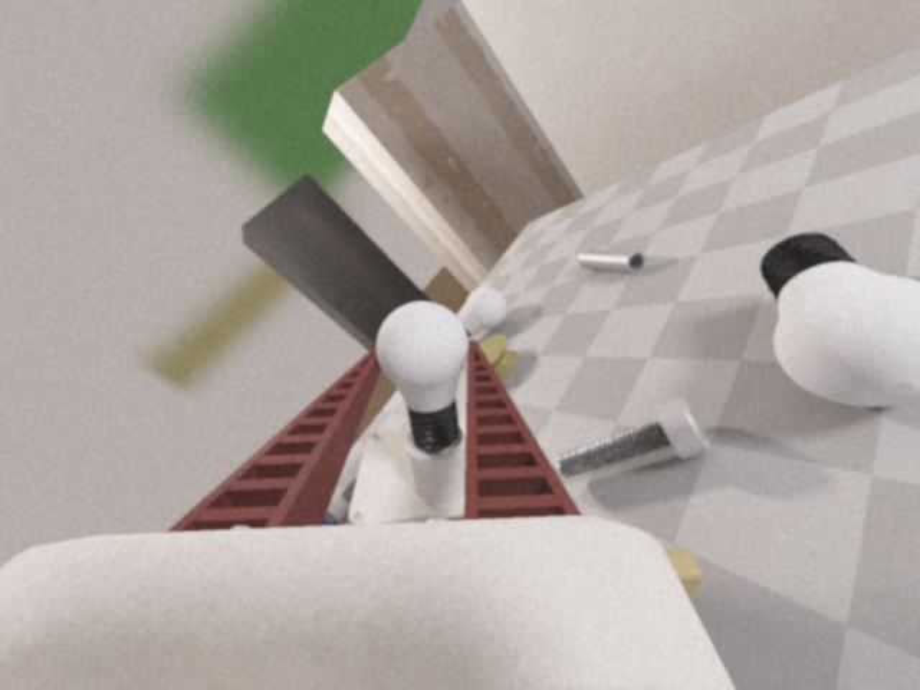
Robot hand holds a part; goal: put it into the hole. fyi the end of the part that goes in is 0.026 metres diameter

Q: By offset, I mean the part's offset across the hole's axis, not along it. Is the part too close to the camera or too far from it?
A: Too close

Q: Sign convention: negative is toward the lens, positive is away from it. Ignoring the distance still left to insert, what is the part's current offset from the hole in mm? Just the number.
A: -1.8
